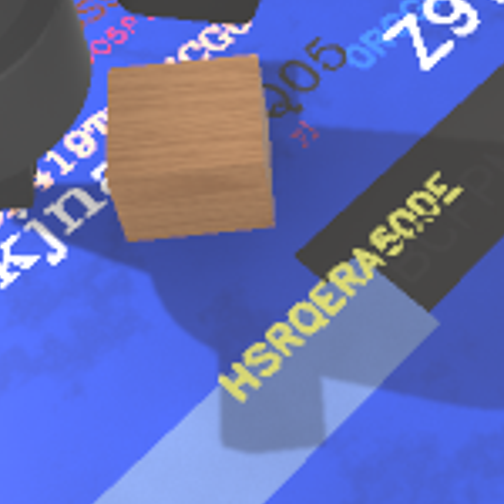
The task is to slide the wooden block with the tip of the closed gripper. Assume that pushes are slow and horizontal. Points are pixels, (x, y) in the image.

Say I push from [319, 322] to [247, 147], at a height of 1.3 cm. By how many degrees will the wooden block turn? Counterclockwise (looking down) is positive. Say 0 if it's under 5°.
36

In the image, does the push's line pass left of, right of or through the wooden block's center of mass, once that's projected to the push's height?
Right of it

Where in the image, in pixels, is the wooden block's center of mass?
[192, 148]

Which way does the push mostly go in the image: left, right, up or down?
up
